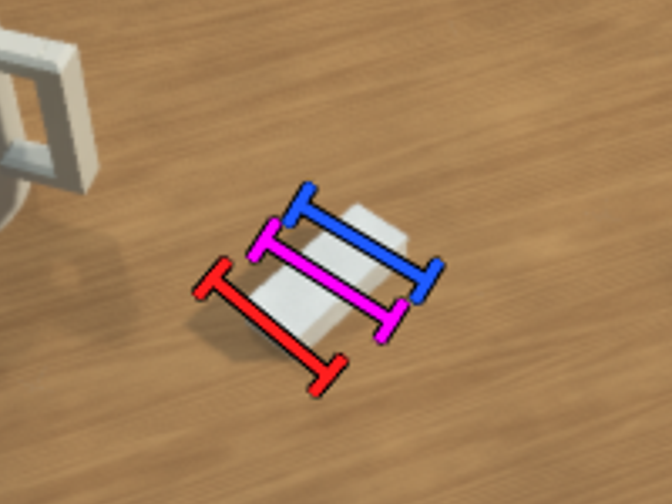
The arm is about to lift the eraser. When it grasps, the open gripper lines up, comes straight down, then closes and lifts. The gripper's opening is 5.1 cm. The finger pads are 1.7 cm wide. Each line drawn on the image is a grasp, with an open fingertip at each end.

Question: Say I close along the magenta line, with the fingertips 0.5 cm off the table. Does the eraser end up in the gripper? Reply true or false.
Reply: true
